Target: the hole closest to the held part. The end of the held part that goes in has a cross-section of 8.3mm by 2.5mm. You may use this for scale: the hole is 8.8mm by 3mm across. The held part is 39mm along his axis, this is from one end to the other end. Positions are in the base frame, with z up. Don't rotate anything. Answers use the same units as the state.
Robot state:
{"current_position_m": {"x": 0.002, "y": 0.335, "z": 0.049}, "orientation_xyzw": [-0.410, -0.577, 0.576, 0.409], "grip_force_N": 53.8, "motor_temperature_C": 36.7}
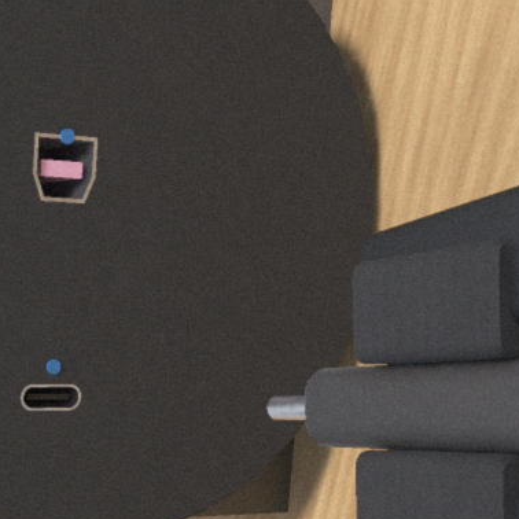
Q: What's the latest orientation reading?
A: [-0.410, -0.577, 0.576, 0.409]
